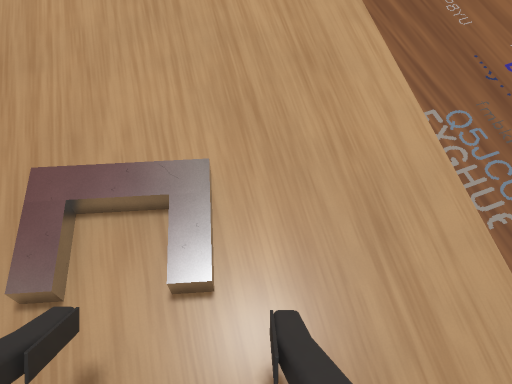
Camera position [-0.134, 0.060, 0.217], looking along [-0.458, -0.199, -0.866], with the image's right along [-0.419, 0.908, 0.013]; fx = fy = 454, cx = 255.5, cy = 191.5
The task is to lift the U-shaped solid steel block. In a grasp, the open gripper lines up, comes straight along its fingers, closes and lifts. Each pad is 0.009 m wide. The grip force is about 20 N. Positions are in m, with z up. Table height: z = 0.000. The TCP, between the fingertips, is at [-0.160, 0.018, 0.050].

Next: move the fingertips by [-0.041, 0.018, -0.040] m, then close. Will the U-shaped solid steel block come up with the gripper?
No
